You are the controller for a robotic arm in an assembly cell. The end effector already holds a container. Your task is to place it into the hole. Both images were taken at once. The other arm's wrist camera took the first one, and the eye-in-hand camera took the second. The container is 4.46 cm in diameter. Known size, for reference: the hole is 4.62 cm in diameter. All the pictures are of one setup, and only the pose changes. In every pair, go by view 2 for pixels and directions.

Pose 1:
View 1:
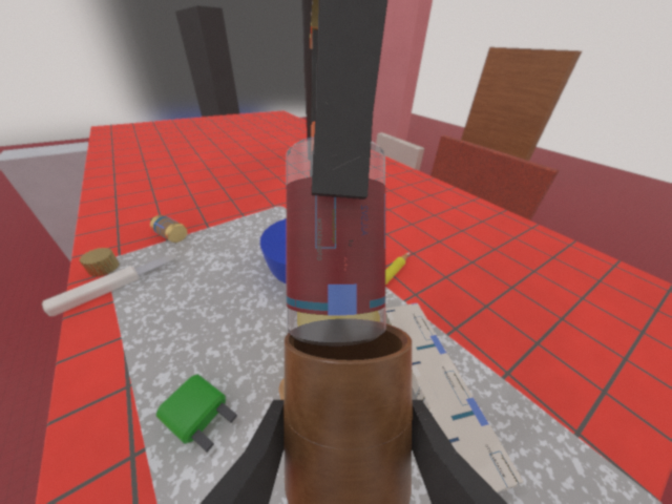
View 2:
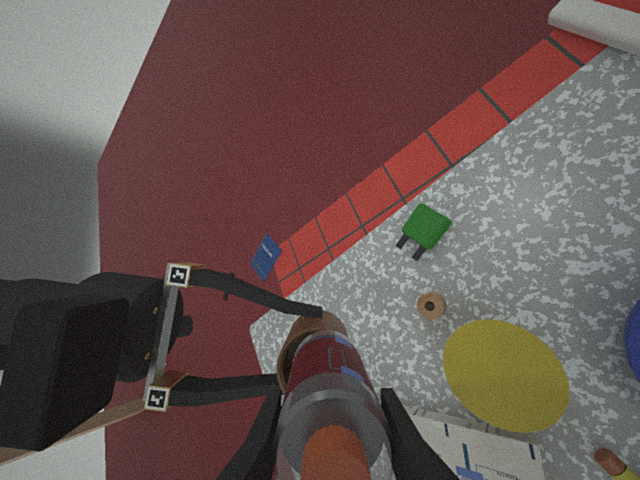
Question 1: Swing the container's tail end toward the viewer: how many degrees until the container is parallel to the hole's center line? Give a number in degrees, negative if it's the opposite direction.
0.0
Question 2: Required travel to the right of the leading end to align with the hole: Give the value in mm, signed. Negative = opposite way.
-6.9
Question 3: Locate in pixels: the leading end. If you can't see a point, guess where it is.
(327, 363)

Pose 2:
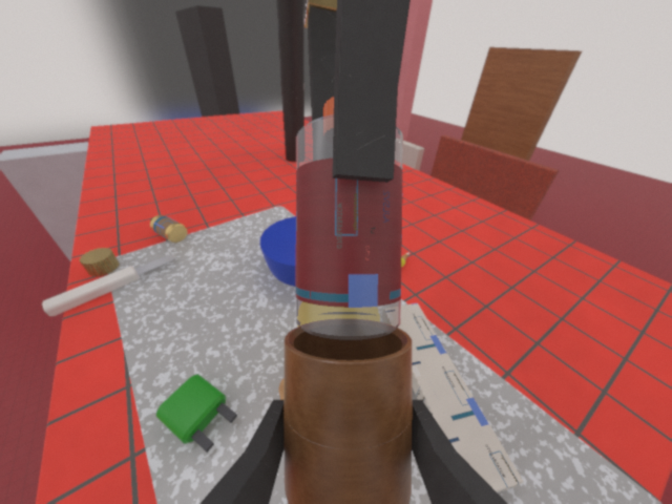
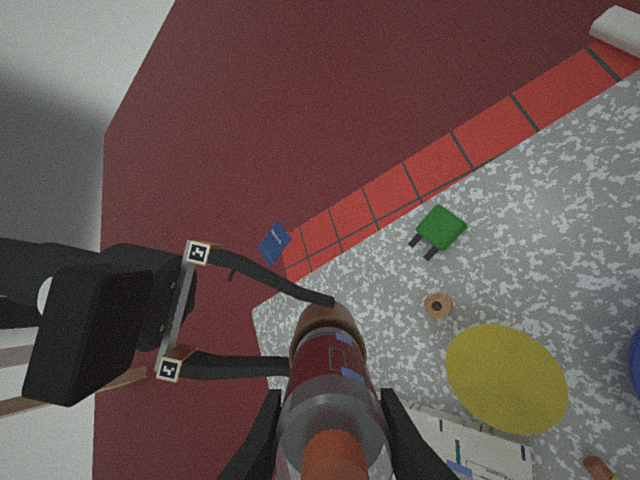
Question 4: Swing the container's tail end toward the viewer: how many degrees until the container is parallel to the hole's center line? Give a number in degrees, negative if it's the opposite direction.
0.5
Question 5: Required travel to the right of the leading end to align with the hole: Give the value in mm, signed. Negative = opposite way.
-0.2
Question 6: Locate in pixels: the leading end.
(328, 359)
